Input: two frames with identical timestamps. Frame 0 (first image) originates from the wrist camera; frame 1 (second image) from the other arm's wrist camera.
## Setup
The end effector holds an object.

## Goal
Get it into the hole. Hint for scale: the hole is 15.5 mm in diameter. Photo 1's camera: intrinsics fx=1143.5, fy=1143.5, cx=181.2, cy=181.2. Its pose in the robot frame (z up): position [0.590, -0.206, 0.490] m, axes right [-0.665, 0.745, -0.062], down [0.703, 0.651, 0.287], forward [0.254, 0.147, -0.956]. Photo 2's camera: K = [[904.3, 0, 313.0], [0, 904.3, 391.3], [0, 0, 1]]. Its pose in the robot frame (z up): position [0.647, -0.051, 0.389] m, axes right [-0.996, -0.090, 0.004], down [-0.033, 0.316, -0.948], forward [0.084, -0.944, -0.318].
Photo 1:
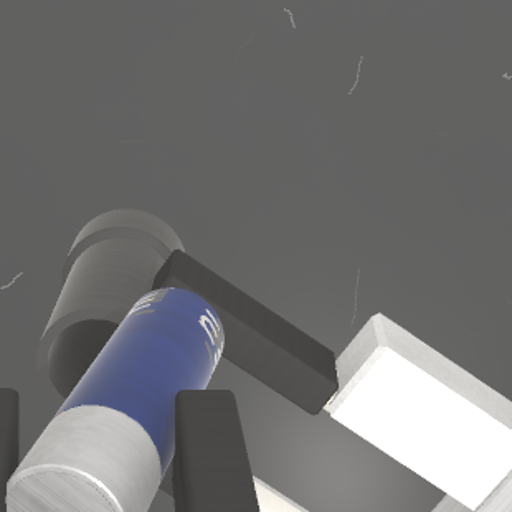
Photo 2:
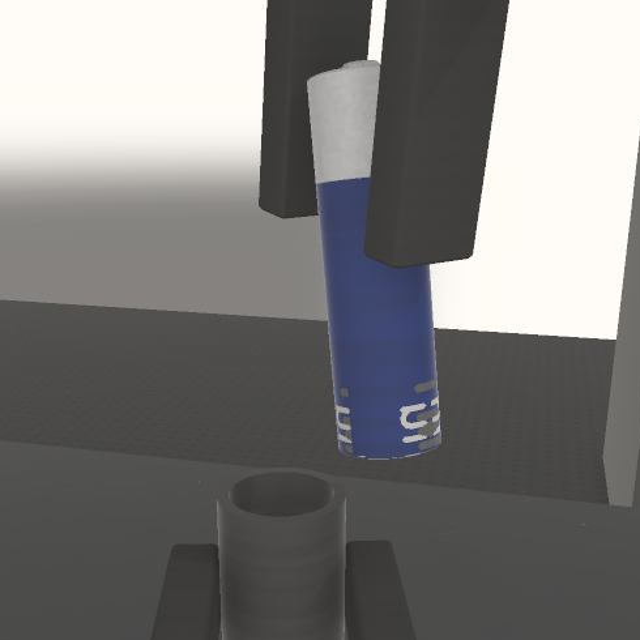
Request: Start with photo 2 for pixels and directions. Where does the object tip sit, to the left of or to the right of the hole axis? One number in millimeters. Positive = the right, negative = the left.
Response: 15.5
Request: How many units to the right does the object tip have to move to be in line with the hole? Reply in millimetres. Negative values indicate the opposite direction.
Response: -15.5
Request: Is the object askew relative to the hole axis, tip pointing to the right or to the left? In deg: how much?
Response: Right, 5 degrees
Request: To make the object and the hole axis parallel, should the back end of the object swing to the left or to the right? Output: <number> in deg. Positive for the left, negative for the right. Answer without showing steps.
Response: -5
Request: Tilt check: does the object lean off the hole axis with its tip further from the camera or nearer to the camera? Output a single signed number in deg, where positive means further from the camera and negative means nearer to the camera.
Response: -8
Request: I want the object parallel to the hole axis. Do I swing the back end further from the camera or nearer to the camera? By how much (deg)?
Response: Nearer, 8 degrees
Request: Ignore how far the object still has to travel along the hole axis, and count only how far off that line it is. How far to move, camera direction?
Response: 3.8 mm away from the camera.
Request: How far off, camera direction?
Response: 3.8 mm too close to the camera.
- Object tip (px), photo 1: [175, 333]
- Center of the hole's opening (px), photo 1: [97, 365]
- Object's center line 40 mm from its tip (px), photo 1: [90, 478]
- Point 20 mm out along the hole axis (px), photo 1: [78, 431]
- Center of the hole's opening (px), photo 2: [281, 493]
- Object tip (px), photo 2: [389, 446]
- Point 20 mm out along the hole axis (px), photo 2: [279, 363]
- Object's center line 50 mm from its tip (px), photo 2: [361, 73]
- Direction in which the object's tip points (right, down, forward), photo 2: [0.09, 0.98, 0.18]
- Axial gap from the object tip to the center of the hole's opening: 9.1 mm
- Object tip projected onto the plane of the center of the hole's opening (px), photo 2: [388, 505]
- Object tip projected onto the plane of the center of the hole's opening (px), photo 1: [179, 308]
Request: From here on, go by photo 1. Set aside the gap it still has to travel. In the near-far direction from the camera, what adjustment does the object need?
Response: Move it farther from the camera.
